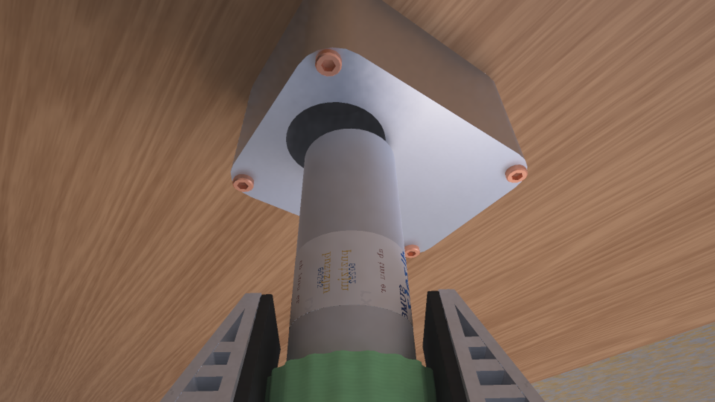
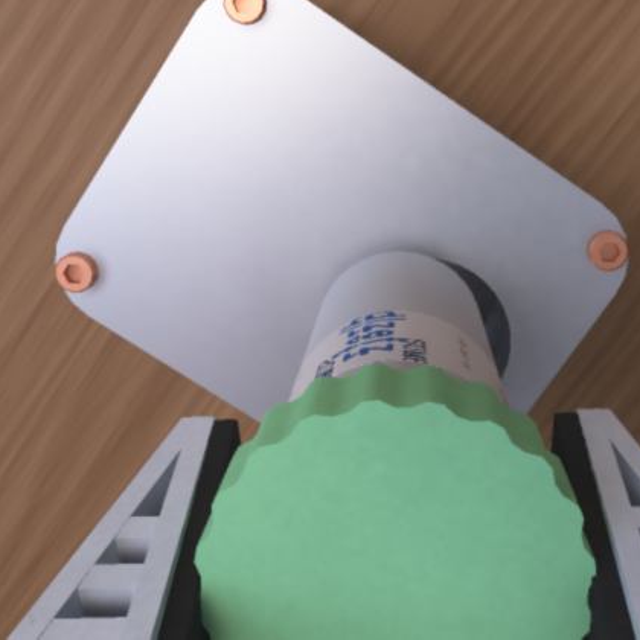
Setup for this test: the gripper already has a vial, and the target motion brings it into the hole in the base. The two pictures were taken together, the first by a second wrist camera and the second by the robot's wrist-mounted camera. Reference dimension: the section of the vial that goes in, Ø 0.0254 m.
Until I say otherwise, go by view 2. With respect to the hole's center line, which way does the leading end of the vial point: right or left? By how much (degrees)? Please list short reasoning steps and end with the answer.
Leading end at (399, 329)
50 mm back along its center line: (397, 477)
If it were straight, that would be at (397, 477)
The difference has a component of 0.0 px right
At about 9.96 px/mm, that's 0.0 / 9.96 = 0.0 mm
Its rear end leans asin(0.0 / 50) = 0° that way
=> 0 degrees
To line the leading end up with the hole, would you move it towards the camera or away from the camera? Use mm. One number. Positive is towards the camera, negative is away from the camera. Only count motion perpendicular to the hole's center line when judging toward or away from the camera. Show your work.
View 2: leading end at (399, 329), hole at (423, 343)
View 1: leading end at (349, 161), hole at (336, 143)
Let g be the gap along the axis, d the offset away from view 2's camera, and s the offset to the right in view 2
s ≈ -3.8 mm
In view 2 it looks -2.4 mm out along the axis: 0.31 g + 0.95 d + 0.04 s = -2.4
In view 1 it looks 5.0 mm out along the axis: 0.66 g - 0.75 d + 0.05 s = 5.0
Solving: g = 3.8 mm, d = -3.6 mm
=> -3.6
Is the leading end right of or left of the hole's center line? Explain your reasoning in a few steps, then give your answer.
Leading end at (399, 329), hole at (423, 343)
Gap along the axis ≈ 3.8 mm
Pushed straight in, it lands at (399, 322)
Its miss has a component of 23.4 px left
Scale that way ≈ 6.21 px/mm
Offset = 23.4 / 6.21 = 3.8 mm
=> left
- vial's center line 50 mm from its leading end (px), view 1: (351, 328)
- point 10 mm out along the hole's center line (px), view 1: (335, 168)
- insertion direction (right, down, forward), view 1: [-0.02, -0.75, 0.66]
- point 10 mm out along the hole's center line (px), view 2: (425, 363)
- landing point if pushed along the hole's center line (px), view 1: (349, 152)
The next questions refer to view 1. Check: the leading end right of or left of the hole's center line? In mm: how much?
right, 3.9 mm
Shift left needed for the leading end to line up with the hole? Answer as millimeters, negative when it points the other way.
+3.9
